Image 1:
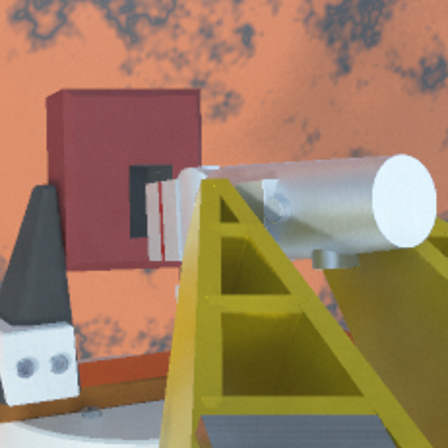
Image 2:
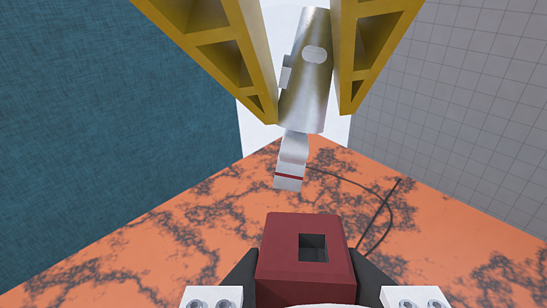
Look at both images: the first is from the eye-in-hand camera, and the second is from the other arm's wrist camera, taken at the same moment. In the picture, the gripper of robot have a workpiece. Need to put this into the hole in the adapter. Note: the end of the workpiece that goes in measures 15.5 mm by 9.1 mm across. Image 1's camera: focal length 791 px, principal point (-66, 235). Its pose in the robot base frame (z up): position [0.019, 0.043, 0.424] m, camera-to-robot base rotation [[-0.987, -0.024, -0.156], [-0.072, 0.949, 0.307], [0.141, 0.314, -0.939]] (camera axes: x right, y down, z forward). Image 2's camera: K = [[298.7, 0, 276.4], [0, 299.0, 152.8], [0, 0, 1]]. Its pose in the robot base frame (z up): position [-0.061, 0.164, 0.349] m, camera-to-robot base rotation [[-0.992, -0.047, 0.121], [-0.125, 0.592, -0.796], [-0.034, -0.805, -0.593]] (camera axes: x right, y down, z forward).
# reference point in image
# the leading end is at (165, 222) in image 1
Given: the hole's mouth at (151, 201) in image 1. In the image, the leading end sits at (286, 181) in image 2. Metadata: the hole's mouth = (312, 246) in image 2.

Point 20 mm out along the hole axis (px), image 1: (190, 199)
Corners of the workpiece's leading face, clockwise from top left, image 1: (145, 186), (181, 185), (185, 257), (149, 259)
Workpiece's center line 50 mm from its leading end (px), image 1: (373, 204)
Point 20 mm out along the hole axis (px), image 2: (315, 201)
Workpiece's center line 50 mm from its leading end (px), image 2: (318, 30)
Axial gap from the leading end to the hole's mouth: 30 mm
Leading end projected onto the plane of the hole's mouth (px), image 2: (285, 253)
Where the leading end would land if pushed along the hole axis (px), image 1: (110, 221)
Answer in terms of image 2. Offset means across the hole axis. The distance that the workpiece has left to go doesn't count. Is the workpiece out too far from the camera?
No
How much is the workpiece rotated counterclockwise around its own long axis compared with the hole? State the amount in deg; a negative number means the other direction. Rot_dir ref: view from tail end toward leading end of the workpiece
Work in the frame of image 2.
0
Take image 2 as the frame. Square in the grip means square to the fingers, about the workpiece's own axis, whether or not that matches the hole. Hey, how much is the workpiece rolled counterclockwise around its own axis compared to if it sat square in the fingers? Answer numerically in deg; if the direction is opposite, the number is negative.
2
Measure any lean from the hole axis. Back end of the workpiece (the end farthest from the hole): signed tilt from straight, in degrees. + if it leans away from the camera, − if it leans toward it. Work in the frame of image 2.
3°
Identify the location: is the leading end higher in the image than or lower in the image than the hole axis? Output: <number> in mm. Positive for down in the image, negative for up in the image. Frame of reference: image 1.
5
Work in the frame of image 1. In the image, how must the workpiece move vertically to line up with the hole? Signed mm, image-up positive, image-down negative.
+5 mm
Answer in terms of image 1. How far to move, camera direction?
10 mm away from the camera.
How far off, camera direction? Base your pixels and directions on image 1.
10 mm too close to the camera.
